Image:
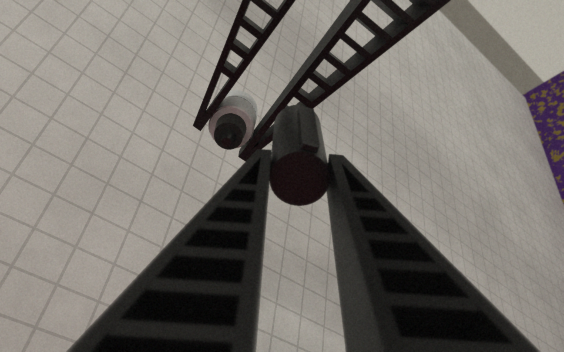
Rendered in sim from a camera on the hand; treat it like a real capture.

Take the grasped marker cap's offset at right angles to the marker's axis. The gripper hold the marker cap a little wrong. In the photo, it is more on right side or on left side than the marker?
Right side
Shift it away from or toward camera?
Away
